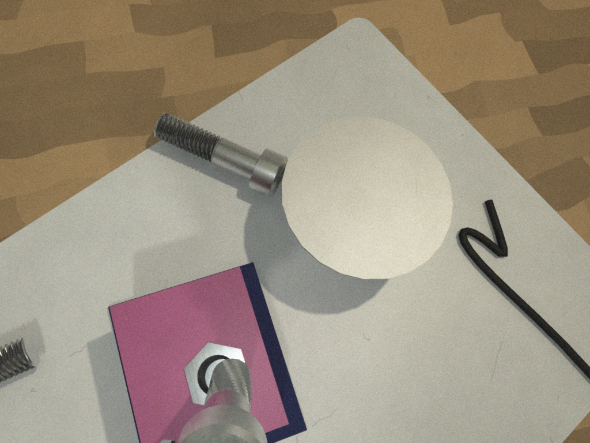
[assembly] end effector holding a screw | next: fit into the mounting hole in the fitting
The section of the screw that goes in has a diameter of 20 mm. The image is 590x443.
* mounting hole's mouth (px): x=217, y=375
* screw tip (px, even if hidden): x=231, y=377
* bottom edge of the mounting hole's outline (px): x=216, y=396
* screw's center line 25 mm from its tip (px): x=229, y=395
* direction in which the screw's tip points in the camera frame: [-0.09, -0.01, 1.00]
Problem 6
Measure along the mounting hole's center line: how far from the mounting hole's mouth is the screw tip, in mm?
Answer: Can't tell exactly when looking along the axis: probably 0 to 13 mm. A side view would settle it.
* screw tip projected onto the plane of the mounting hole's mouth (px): x=231, y=377
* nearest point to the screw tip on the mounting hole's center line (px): x=216, y=375
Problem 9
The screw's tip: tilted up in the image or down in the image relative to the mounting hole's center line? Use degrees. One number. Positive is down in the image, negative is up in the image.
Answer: -19
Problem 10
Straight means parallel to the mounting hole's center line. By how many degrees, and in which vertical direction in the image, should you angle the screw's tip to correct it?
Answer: 19° down
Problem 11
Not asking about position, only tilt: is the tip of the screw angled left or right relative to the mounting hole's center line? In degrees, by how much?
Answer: 0°
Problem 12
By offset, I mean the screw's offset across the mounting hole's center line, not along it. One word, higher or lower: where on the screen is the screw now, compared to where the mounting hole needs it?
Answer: lower
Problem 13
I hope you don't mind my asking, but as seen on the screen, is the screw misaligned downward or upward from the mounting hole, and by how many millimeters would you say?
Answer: Downward, 0.9 mm
